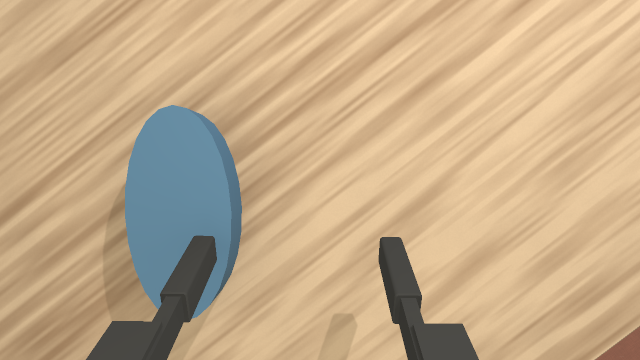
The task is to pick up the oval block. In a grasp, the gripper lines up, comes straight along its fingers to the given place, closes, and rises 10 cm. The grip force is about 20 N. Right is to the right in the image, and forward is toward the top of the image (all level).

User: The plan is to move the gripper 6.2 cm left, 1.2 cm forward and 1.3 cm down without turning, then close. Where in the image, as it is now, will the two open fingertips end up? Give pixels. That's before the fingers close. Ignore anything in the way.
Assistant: [91, 216] and [243, 217]

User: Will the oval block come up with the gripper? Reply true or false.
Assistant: true

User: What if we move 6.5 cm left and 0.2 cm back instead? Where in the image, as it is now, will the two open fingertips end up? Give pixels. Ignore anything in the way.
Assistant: [67, 254] and [229, 255]

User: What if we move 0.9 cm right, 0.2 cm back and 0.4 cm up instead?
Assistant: [233, 254] and [400, 255]

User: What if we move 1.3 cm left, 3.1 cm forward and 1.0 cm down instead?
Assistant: [193, 175] and [348, 176]

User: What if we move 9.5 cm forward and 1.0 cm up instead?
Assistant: [207, 18] and [383, 19]

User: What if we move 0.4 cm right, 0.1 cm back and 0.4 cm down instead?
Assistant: [226, 248] and [385, 249]

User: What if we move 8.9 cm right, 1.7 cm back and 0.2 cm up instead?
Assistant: [420, 287] and [585, 289]

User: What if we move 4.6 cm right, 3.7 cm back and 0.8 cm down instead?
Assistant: [320, 323] and [475, 325]
